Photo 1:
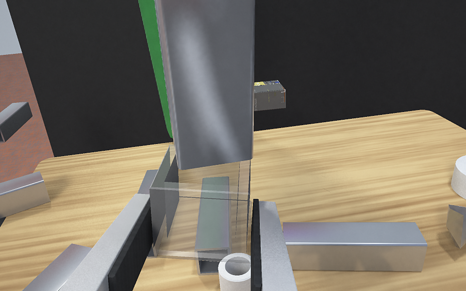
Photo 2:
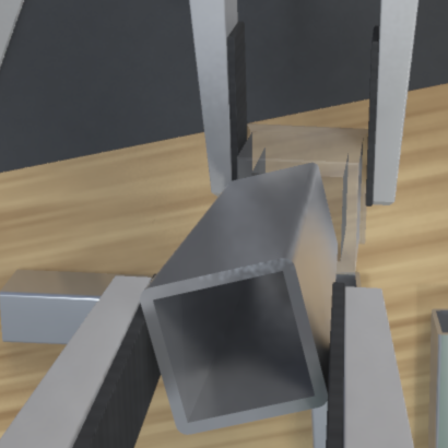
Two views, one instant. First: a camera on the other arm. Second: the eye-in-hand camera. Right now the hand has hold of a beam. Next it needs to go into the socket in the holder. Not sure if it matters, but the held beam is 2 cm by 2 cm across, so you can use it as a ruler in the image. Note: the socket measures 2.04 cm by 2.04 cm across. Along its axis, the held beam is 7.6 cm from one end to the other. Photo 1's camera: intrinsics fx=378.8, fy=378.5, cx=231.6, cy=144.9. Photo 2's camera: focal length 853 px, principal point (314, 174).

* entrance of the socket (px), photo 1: (205, 165)
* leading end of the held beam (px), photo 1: (210, 143)
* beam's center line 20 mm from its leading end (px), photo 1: (206, 77)
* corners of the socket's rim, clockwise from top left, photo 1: (177, 148), (240, 152), (238, 186), (164, 181)
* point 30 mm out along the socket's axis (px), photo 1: (205, 66)
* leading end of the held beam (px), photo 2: (282, 216)
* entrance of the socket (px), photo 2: (296, 217)
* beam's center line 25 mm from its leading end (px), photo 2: (271, 246)
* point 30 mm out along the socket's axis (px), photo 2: (278, 275)
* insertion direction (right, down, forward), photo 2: [0.10, -0.32, 0.94]
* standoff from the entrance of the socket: 9.5 mm
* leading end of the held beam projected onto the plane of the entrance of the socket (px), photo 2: (288, 201)
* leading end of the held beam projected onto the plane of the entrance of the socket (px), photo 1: (210, 172)
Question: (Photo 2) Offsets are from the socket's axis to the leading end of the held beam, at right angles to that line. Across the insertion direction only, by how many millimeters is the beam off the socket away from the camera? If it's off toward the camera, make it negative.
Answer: -3.2 mm
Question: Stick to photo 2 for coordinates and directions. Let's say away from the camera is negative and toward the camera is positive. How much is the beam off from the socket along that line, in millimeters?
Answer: +3.2 mm
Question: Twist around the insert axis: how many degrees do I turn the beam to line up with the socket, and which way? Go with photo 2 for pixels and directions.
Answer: 15°, clockwise
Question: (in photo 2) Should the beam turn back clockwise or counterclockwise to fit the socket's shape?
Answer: clockwise
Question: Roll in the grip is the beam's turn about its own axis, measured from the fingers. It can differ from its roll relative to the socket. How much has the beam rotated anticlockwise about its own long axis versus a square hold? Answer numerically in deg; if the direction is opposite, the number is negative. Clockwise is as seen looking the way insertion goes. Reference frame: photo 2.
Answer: 16
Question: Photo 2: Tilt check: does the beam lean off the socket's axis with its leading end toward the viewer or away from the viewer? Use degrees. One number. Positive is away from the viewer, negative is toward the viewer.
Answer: 10
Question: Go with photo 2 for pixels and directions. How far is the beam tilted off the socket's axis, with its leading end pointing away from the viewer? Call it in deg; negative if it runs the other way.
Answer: 10
